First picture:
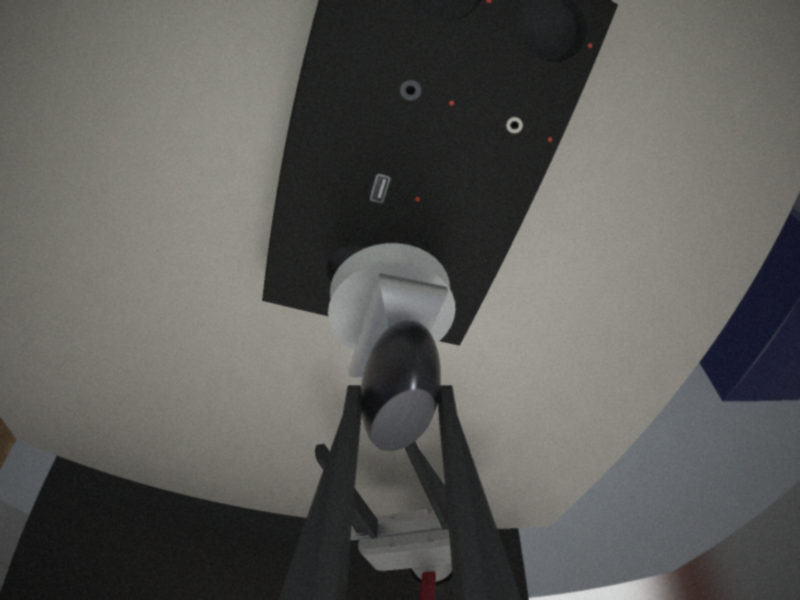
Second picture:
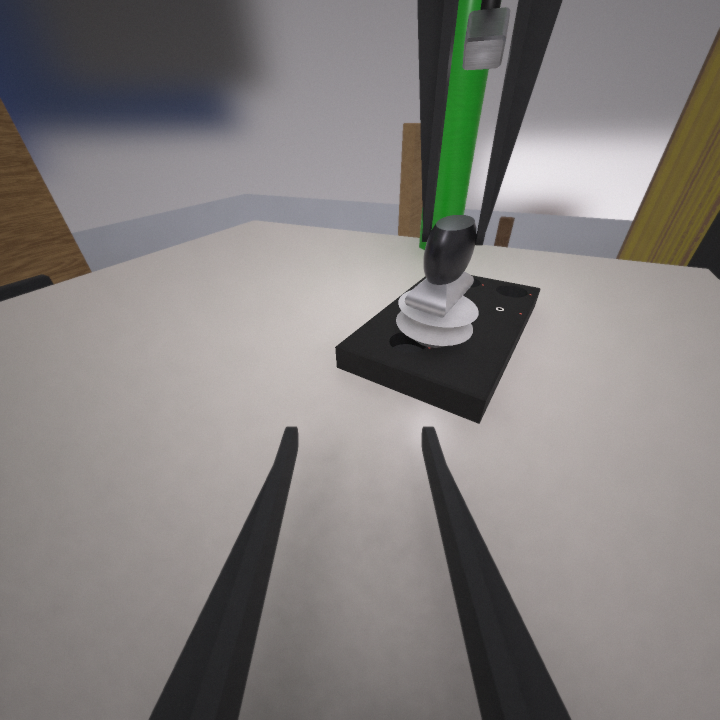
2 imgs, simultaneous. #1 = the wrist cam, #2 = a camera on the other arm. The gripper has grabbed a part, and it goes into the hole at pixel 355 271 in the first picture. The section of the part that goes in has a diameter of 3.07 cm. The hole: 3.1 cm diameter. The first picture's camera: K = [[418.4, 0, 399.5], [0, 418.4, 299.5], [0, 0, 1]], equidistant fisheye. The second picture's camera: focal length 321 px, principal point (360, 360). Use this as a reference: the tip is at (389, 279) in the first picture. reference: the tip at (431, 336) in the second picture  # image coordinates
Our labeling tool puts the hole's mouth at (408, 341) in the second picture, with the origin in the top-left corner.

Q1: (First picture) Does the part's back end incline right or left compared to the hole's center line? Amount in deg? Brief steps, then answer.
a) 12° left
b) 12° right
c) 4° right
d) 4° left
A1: Tip at (389, 279)
50 mm back along its center line: (395, 351)
If it were straight, that would be at (386, 348)
The difference has a component of 9.0 px right
At about 2.42 px/mm, that's 9.0 / 2.42 = 3.7 mm
Its back end leans asin(3.7 / 50) = 4° that way, so its tip points left
Answer: c

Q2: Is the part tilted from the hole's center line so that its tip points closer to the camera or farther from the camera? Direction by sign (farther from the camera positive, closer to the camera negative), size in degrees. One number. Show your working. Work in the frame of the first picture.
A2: If it were straight, the part would be seen about 35° from end-on
It's seen about 36° from end-on
Its back end leans 36 - 35 = 1° farther from the camera, so its tip points closer to the camera
Answer: -1
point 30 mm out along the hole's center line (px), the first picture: (350, 307)
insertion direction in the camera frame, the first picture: [0.00, -0.61, 0.80]
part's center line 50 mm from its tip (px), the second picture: (444, 276)
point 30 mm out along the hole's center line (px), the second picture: (411, 308)
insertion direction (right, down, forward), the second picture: [0.02, 0.81, 0.59]
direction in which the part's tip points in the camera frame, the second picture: [-0.04, 0.78, 0.63]
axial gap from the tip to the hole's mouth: 7.4 mm
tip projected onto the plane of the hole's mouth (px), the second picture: (430, 344)
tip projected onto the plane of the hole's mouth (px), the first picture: (389, 271)

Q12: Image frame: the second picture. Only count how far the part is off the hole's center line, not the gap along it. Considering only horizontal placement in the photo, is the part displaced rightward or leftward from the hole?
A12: It's displaced rightward.

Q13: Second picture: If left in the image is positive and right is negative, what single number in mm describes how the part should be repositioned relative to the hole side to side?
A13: +17.5 mm
